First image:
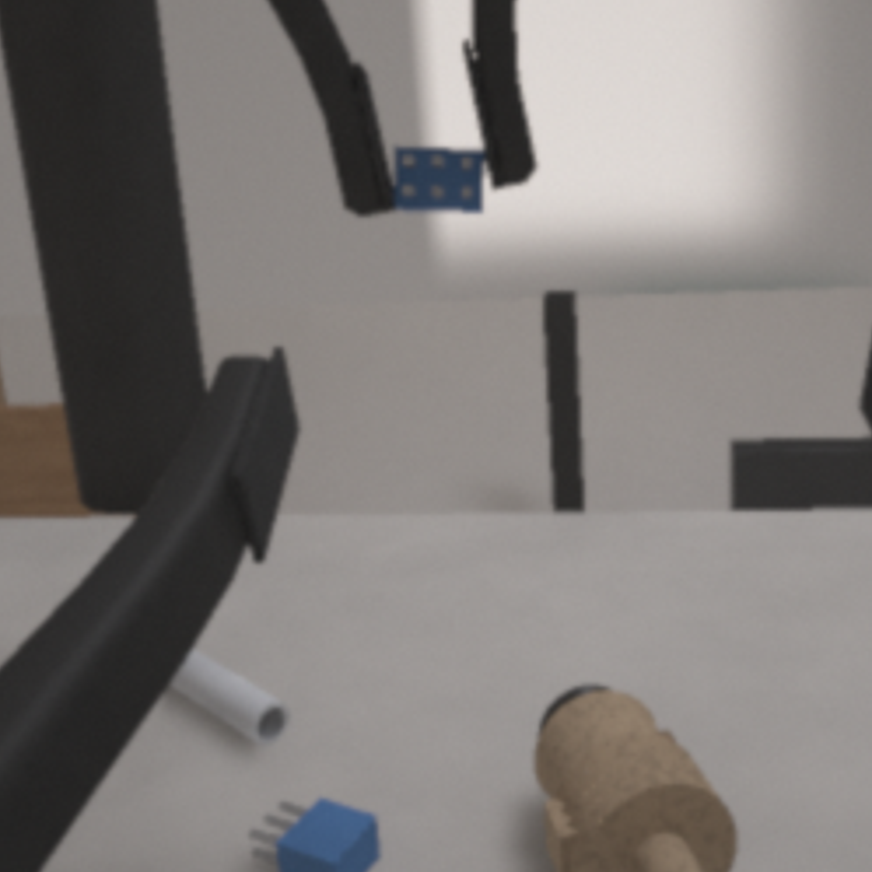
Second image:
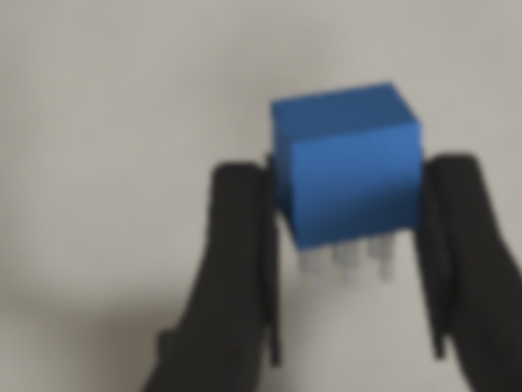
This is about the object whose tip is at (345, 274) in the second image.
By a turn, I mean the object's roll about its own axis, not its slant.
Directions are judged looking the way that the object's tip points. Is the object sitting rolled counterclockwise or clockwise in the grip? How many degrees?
Counterclockwise, 13°
